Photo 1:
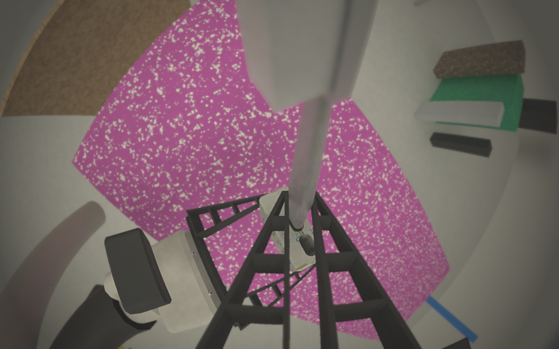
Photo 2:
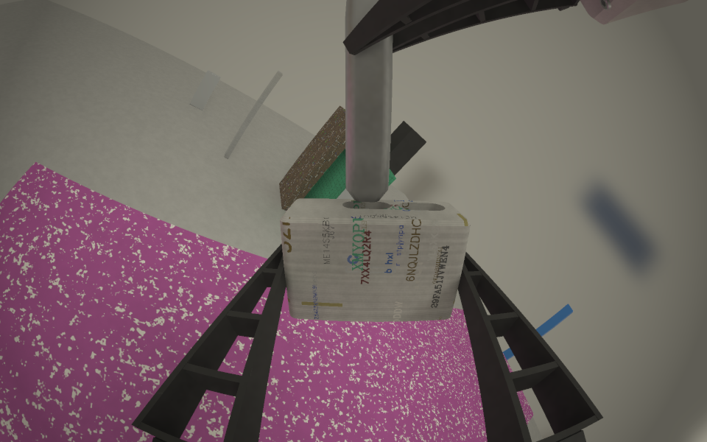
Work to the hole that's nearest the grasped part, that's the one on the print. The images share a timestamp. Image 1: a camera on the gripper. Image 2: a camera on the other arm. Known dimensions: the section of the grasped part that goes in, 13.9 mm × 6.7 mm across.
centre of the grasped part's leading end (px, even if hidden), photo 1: (295, 220)
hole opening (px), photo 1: (294, 220)
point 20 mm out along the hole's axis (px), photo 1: (300, 212)
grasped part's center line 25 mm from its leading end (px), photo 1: (297, 211)
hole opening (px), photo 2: (366, 205)
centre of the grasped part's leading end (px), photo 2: (366, 199)
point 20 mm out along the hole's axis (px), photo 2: (368, 144)
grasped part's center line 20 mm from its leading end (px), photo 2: (368, 139)
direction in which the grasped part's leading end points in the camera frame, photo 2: [0.00, 0.90, 0.44]
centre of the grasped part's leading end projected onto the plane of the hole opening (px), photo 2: (366, 205)
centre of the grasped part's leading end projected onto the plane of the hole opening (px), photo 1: (294, 220)

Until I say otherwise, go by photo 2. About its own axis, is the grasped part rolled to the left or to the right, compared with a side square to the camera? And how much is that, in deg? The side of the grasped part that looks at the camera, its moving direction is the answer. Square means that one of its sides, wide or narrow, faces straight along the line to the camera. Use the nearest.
2.4 degrees right

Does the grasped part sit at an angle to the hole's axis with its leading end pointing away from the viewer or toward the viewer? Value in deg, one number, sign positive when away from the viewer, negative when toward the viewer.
7.4

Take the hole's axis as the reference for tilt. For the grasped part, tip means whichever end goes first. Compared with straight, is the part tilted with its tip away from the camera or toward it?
It's tilted with its tip away from the camera.

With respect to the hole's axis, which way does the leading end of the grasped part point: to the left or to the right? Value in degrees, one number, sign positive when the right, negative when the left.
0.3

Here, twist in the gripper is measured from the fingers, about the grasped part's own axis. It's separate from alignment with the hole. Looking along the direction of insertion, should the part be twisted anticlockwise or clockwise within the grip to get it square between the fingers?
clockwise

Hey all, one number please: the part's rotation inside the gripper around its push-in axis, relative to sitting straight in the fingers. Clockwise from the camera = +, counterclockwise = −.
-28.3°

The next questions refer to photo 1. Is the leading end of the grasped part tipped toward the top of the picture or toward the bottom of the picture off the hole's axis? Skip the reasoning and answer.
up

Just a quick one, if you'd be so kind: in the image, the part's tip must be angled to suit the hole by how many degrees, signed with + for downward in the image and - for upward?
+2.8°
